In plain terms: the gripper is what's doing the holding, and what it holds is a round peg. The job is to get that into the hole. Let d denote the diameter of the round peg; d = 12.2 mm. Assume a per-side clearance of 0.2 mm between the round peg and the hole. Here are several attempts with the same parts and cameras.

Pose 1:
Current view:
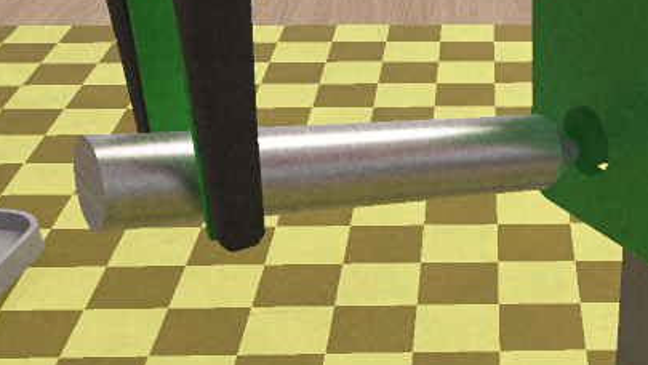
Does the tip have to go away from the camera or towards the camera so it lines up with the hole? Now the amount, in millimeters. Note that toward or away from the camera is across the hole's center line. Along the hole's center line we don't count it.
Away, 2 mm
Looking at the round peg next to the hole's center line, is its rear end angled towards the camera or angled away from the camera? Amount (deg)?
Towards, 5°
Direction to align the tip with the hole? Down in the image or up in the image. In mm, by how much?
Up, 1 mm
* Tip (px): [572, 150]
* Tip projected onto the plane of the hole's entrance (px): [592, 143]

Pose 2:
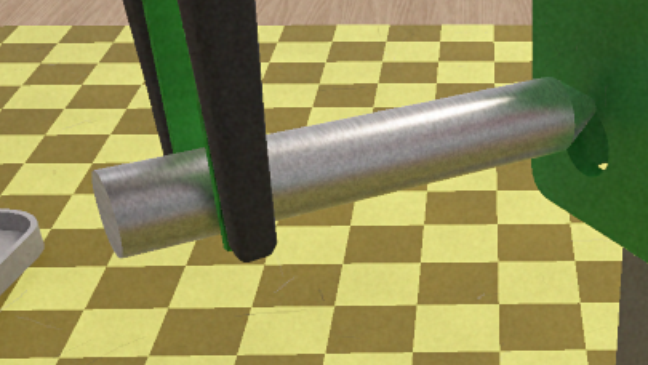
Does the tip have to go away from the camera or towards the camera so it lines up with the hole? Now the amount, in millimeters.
Away, 5 mm
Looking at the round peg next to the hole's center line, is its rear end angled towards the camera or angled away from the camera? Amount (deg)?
Away, 3°
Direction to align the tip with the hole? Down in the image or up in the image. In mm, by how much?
Down, 5 mm
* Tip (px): [590, 106]
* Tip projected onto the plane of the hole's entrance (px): [592, 105]

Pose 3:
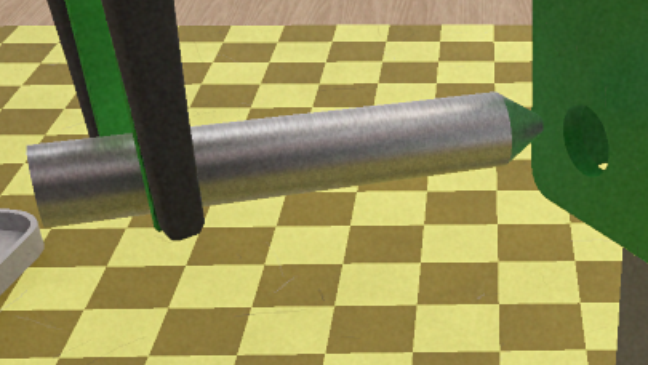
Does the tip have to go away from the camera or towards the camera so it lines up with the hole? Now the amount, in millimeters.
Towards, 2 mm
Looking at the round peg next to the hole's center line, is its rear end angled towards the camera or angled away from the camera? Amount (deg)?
Away, 13°
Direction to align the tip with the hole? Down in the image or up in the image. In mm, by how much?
Down, 5 mm
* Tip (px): [540, 124]
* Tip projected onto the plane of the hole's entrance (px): [572, 114]

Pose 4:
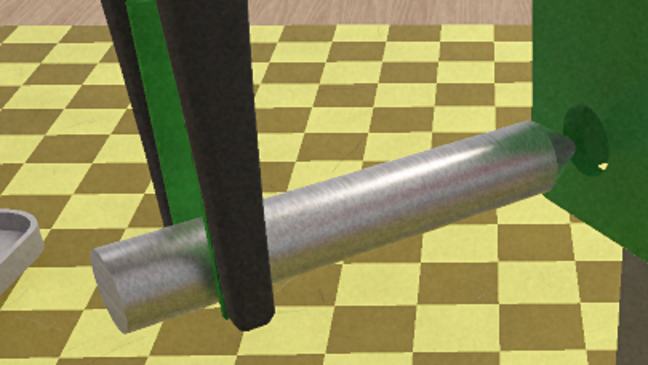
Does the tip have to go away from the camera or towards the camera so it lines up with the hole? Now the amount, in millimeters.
0 mm
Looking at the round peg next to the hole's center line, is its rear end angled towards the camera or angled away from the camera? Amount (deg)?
0°
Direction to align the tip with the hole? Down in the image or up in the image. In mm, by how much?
0 mm
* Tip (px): [569, 146]
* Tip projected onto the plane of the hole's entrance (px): [585, 141]

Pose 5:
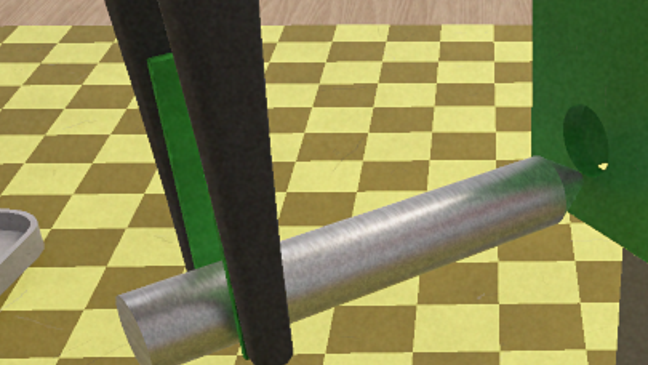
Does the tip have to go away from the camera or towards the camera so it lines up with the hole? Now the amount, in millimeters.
Towards, 3 mm
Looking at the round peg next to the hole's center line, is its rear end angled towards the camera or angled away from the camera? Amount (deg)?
Away, 1°
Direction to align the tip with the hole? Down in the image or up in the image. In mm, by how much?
Up, 6 mm
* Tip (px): [578, 178]
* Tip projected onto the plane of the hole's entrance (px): [585, 176]

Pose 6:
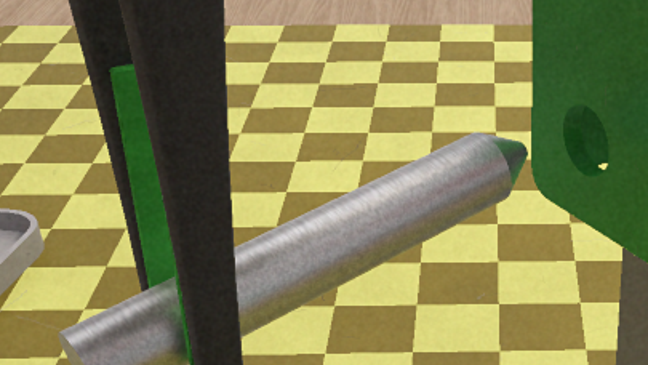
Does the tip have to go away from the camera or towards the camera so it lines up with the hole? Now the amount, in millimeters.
Towards, 4 mm
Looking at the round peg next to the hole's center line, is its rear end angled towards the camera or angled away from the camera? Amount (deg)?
Away, 1°
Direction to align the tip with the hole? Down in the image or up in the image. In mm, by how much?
Down, 2 mm
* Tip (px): [522, 149]
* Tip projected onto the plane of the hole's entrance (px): [570, 134]

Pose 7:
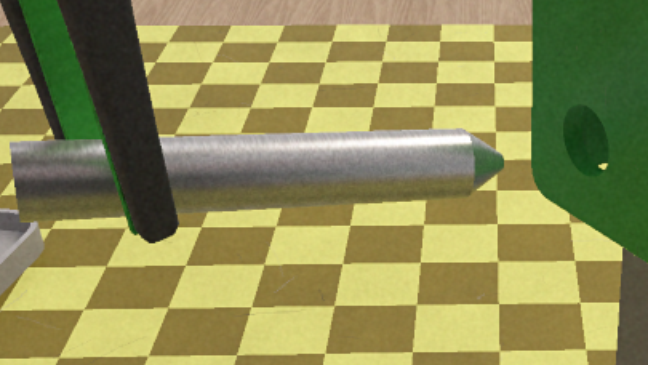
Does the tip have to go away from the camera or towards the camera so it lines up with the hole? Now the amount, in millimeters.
Towards, 15 mm
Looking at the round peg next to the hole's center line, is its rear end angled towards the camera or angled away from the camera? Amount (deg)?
Away, 9°
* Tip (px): [501, 161]
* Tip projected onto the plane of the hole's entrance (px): [538, 150]

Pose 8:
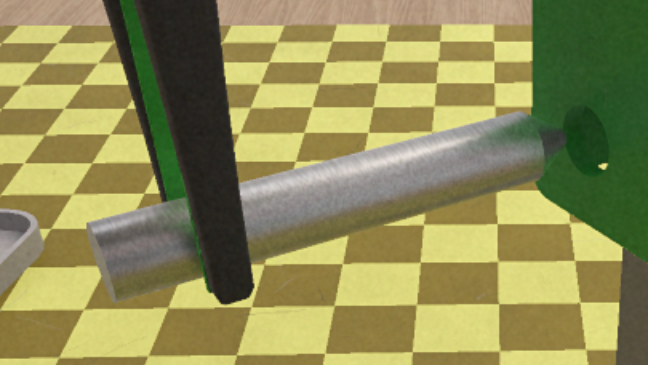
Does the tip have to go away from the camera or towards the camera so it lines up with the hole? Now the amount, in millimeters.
Towards, 5 mm
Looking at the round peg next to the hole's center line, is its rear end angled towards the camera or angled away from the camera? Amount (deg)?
Away, 5°
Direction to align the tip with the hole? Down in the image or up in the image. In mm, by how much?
Down, 2 mm
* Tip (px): [562, 137]
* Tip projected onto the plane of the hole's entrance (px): [566, 135]
